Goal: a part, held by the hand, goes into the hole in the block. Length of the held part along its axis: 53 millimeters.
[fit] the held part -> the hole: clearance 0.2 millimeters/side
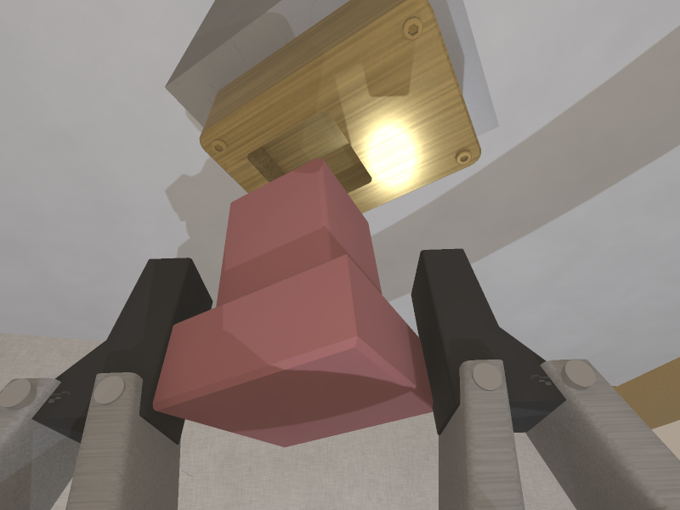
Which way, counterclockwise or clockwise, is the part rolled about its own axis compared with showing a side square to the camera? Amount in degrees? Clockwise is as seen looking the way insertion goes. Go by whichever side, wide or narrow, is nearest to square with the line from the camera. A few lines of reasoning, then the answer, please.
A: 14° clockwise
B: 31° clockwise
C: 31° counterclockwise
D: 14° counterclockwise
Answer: Across its tip, its midline runs from (261, 234) to (348, 194)
Square to the camera, that would run from (250, 216) to (353, 213)
So it's rolled about 31° counterclockwise
So: C
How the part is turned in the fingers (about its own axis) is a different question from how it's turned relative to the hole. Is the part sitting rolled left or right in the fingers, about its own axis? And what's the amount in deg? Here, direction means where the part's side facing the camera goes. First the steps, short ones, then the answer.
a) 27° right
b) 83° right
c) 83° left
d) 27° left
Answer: Across its tip, its midline runs from (261, 234) to (348, 194)
Square in the fingers, that would run from (251, 219) to (353, 211)
So it's rolled about 27° left
So: d
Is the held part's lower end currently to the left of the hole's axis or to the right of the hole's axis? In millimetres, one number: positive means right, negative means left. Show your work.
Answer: Tip at (302, 215), hole at (311, 169)
Gap along the axis ≈ 19.9 mm
Pushed straight in, it lands at (304, 171)
Its miss has a component of 6.7 px left
Scale that way ≈ 3.21 px/mm
Offset = 6.7 / 3.21 = 2.1 mm
So: -2.1
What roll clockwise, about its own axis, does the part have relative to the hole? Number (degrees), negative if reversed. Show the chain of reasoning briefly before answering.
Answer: Across its tip, its midline runs from (261, 234) to (348, 194)
Matched to the hole, that would run from (262, 235) to (347, 192)
So it's rolled about 2° clockwise
So: 2
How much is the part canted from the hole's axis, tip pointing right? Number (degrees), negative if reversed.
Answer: -3
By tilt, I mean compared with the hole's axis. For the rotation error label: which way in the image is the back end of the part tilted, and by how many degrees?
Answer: Right, 3°
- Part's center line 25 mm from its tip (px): (305, 289)
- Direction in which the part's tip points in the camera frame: [-0.09, -0.77, 0.63]
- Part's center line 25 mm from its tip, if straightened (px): (299, 288)
